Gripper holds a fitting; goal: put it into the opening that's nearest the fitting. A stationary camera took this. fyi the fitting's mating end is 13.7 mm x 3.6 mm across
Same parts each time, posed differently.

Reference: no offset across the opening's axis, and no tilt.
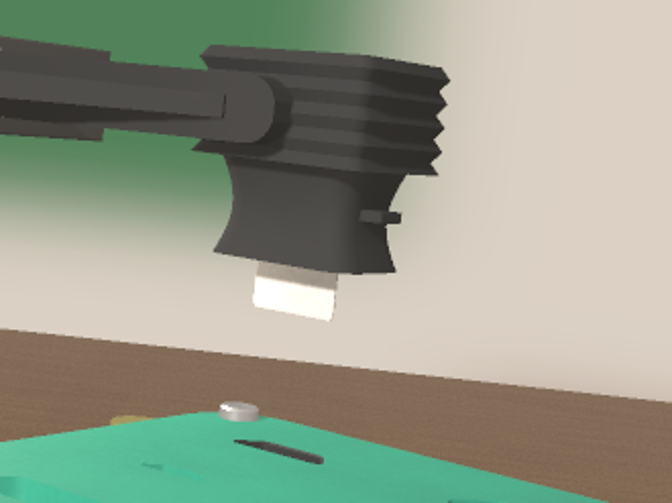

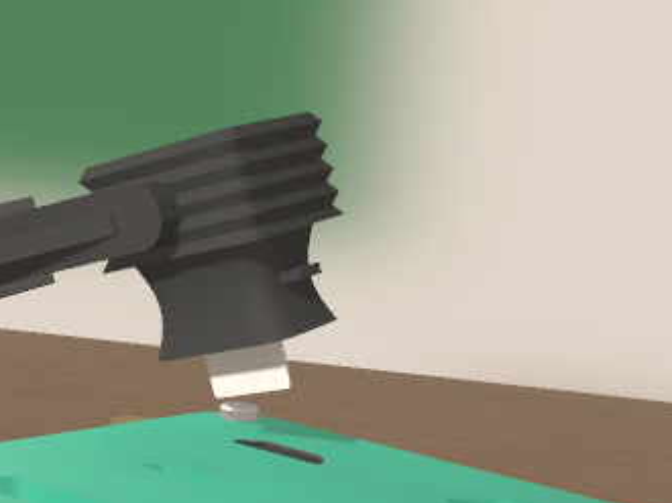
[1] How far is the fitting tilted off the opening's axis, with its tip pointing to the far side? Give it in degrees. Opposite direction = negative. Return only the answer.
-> -2
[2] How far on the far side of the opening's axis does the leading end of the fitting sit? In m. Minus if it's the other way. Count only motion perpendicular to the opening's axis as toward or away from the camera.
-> -0.0027
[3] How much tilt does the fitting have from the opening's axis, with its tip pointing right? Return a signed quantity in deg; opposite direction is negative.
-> 20
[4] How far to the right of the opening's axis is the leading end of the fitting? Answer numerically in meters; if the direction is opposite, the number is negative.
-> -0.0043

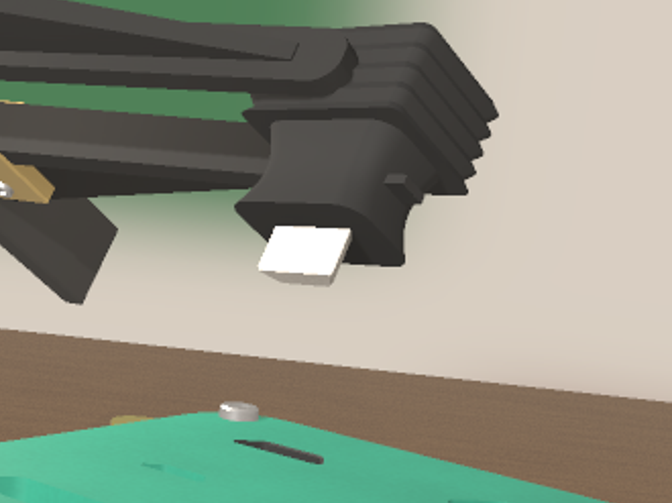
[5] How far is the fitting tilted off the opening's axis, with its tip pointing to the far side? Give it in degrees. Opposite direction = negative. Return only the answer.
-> -28
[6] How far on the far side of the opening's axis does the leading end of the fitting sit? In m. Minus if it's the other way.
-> -0.0018
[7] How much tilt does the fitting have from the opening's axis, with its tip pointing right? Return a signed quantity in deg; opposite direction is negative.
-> -16
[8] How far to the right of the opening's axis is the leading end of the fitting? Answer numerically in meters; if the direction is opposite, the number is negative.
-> -0.0004
